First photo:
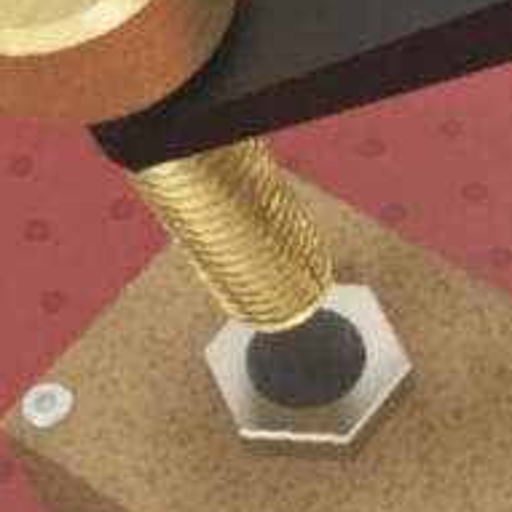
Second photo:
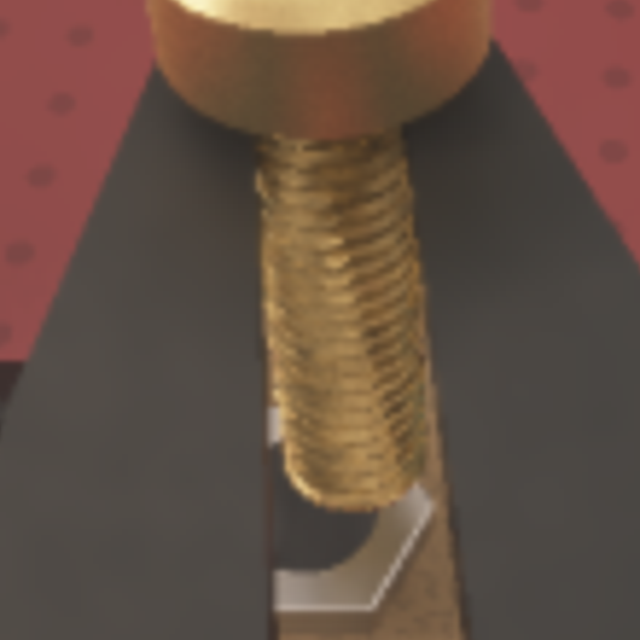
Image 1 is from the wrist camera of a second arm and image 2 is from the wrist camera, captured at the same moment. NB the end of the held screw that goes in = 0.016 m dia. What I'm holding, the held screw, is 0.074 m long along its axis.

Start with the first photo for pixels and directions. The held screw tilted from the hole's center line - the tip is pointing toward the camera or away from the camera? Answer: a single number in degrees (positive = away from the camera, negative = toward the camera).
+3
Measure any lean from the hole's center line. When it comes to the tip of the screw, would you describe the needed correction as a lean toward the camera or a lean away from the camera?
Toward
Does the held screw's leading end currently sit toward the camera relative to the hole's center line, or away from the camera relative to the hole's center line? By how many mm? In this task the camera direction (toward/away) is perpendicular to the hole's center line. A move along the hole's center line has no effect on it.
5.9 mm away
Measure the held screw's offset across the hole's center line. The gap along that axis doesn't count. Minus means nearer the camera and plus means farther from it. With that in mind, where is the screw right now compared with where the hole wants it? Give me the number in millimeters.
+5.9 mm
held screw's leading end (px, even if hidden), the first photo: [276, 281]
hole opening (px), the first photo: [306, 357]
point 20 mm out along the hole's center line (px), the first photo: [284, 273]
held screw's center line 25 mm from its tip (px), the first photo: [212, 181]
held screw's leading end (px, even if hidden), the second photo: [355, 455]
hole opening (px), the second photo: [304, 503]
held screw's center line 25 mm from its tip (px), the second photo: [343, 296]
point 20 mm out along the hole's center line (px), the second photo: [295, 413]
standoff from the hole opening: 10.4 mm
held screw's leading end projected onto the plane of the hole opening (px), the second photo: [358, 501]
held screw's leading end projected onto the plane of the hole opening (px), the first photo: [287, 324]
